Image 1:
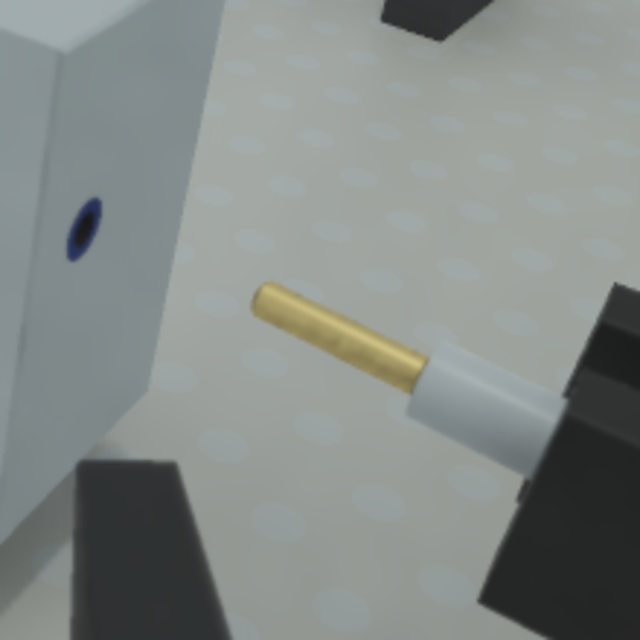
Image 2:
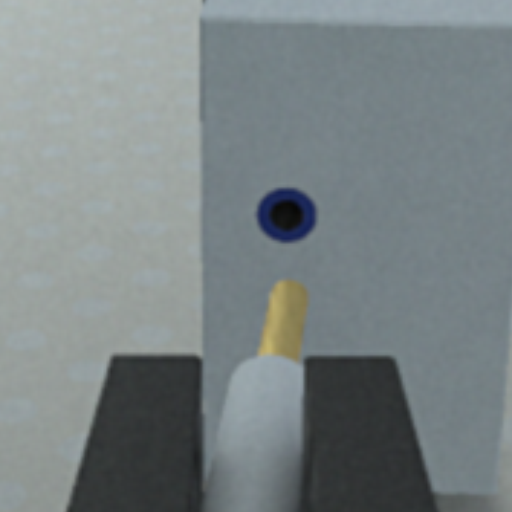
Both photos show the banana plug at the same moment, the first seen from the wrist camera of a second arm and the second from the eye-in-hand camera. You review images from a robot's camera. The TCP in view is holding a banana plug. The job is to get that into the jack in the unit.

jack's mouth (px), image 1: (84, 229)
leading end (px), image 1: (258, 295)
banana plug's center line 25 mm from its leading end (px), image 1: (497, 414)
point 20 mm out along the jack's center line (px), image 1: (257, 302)
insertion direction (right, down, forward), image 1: [-0.83, -0.36, 0.43]
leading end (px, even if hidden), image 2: (290, 293)
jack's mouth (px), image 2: (286, 215)
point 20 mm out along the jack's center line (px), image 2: (279, 294)
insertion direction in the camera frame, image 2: [0.08, -0.37, 0.92]
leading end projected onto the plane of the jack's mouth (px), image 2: (296, 215)
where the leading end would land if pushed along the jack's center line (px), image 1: (89, 225)
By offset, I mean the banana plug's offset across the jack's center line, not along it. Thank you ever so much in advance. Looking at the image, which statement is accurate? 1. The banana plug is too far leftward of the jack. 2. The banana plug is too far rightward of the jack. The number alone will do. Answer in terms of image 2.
2
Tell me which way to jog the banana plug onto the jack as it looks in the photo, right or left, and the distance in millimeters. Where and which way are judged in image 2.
Left, 1.1 millimeters
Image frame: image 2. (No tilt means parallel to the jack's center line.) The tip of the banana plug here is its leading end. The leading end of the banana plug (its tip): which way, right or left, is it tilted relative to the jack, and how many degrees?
Right, 3°
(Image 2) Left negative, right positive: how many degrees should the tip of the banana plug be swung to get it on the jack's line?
-3°
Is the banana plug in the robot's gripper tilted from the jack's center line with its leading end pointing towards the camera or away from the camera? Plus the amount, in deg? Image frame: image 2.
towards, 2°
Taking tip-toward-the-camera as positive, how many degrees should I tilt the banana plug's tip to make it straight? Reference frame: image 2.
-2 degrees
